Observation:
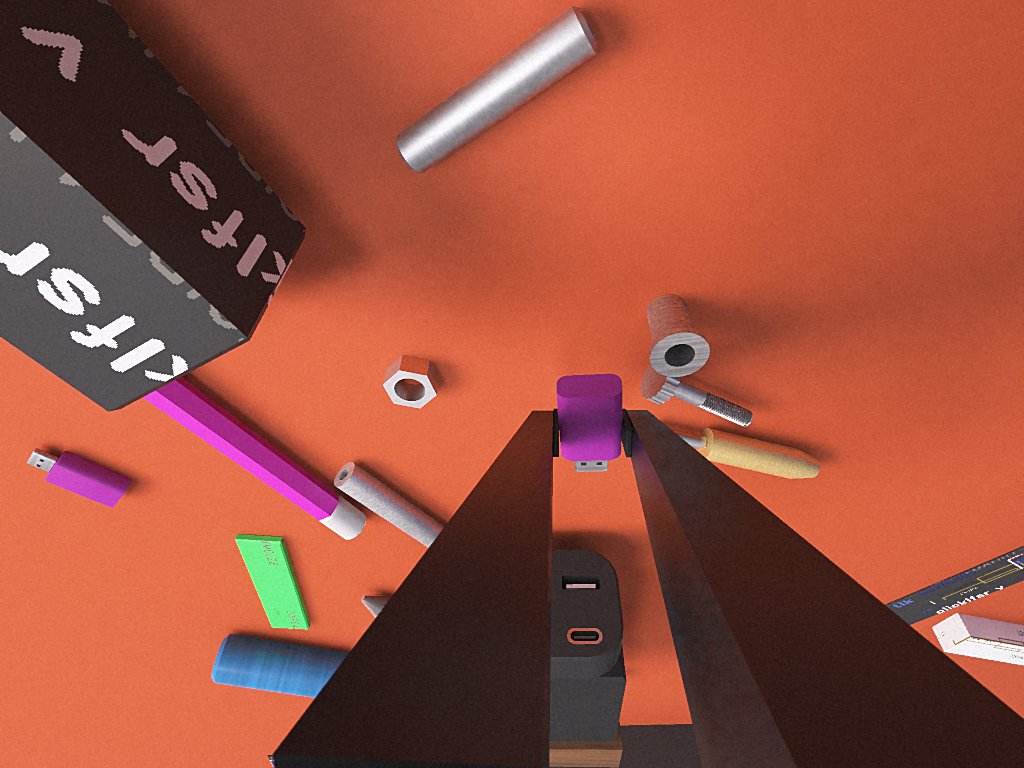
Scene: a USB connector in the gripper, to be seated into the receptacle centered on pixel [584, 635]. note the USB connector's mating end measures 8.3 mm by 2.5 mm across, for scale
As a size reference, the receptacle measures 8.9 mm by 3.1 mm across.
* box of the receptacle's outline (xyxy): [570, 631, 599, 641]
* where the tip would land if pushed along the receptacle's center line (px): [583, 605]
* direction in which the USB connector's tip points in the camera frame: [0.12, 0.70, 0.70]
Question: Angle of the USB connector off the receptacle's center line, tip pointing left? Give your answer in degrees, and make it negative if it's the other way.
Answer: -3
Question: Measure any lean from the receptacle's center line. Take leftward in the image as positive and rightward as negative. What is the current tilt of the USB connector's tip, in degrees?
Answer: -3°
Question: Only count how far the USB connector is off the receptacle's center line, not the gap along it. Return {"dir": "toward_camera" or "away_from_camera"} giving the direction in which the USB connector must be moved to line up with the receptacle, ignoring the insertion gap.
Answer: {"dir": "toward_camera"}
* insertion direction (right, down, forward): [0.06, 0.73, 0.68]
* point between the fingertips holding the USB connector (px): [589, 420]
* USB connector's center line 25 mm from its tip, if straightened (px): [595, 394]
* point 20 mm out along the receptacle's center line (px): [586, 604]
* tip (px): [591, 468]
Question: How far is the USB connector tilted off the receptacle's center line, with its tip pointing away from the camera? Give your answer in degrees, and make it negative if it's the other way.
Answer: 2
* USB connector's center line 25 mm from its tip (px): [589, 397]
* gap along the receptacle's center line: 70 mm
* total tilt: 4 degrees
